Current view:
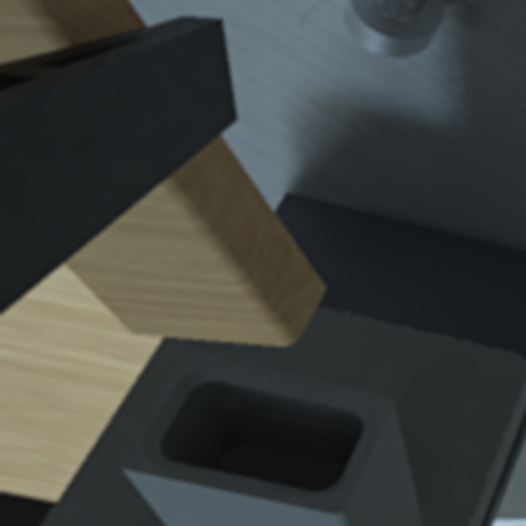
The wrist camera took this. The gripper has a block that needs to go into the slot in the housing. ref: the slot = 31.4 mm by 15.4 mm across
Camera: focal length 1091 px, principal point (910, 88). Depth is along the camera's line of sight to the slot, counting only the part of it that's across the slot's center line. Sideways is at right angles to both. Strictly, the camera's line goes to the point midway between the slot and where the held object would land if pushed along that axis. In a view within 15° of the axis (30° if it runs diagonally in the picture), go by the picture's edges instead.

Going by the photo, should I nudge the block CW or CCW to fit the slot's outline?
Nudge it 2° CW.

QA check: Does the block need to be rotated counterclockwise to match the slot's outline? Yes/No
No

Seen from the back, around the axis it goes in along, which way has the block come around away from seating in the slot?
Counterclockwise

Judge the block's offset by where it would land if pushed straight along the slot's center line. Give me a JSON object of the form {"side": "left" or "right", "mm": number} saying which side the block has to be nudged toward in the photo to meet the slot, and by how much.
{"side": "left", "mm": 2.8}

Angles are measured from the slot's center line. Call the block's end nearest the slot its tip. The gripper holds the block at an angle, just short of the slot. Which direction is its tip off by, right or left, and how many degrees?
Right, 9 degrees

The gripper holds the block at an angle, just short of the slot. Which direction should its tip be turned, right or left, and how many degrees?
Left, 9 degrees

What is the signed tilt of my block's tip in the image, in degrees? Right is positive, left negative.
9°

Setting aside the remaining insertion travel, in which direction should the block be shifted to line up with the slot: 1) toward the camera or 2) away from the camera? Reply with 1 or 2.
1

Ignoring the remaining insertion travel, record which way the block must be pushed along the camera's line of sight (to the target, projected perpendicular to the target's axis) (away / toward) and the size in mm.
Toward, 3.7 mm

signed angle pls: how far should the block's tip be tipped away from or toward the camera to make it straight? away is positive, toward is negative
+13°

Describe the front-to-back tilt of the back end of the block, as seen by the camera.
Leaning away from the camera

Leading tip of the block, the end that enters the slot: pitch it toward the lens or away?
Away
